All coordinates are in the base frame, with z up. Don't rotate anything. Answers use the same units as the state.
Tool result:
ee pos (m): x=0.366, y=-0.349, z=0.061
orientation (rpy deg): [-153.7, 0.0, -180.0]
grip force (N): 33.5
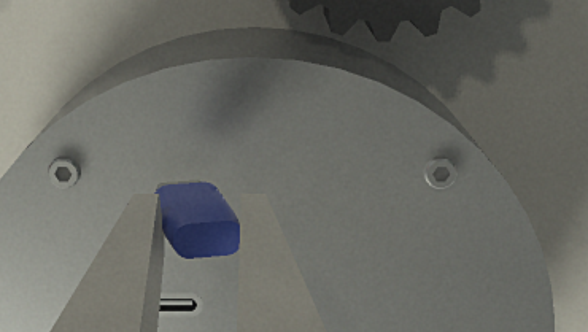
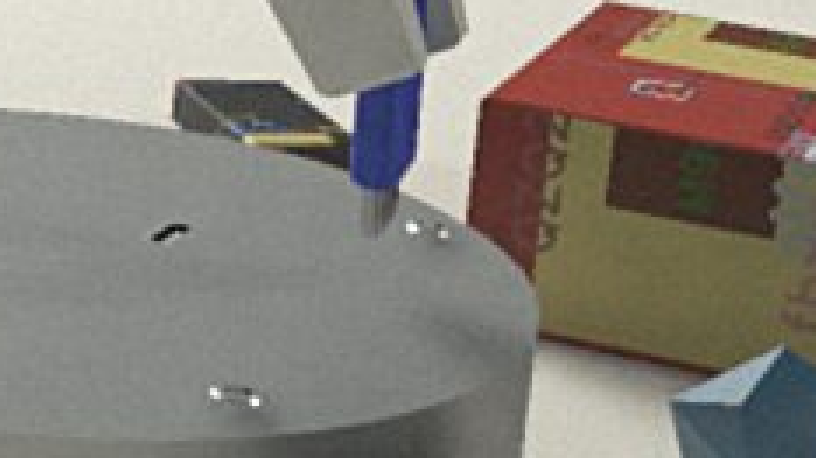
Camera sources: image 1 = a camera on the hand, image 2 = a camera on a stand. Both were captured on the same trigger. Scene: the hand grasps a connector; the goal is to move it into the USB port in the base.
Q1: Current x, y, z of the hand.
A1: x=0.366, y=-0.349, z=0.061
